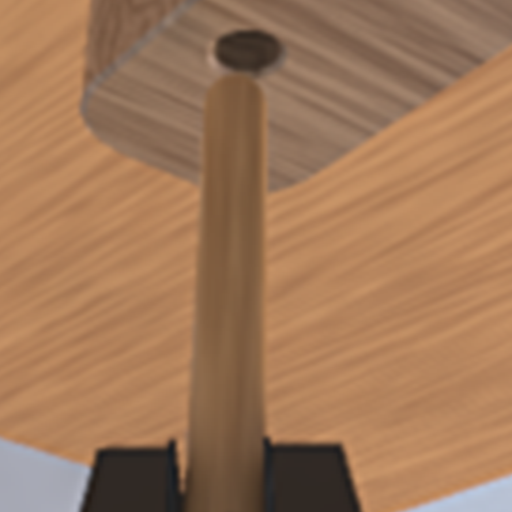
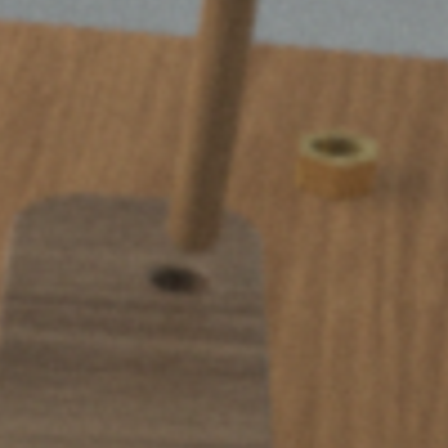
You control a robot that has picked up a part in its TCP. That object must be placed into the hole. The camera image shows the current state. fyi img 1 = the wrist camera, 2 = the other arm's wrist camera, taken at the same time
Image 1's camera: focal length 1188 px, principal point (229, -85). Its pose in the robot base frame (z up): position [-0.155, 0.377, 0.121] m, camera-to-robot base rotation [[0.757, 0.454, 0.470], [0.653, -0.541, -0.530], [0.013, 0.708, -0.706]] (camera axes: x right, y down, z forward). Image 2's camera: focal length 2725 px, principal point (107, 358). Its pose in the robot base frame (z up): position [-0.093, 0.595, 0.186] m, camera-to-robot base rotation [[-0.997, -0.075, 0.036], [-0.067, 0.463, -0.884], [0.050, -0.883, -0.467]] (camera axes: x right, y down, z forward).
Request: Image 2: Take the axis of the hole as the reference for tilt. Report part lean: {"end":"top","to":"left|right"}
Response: {"end":"top","to":"right"}
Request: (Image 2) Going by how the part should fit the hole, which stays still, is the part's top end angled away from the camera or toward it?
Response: The top end is angled 2.0 degrees toward the camera.
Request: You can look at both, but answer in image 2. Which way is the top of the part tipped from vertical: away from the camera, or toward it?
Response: toward
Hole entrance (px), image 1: (247, 55)
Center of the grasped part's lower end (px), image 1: (235, 81)
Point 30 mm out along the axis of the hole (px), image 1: (255, 334)
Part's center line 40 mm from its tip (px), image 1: (225, 483)
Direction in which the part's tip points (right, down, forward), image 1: [0.02, -0.65, 0.76]
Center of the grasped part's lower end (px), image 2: (190, 250)
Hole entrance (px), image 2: (181, 278)
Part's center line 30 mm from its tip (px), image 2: (227, 15)
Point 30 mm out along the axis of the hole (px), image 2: (197, 39)
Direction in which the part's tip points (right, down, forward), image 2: [-0.12, 0.86, 0.50]
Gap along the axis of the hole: 3 mm
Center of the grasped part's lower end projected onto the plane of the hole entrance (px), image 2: (189, 275)
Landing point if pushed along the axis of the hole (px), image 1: (235, 55)
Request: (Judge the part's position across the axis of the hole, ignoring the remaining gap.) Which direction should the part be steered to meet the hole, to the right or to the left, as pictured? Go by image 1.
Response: It should be steered to the right.
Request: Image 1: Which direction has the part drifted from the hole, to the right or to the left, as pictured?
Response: It has drifted to the left.
